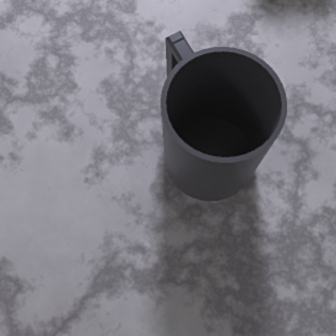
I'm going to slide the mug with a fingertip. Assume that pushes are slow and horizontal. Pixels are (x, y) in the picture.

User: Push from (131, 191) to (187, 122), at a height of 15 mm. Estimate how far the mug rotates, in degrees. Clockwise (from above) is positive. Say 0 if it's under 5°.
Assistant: 28
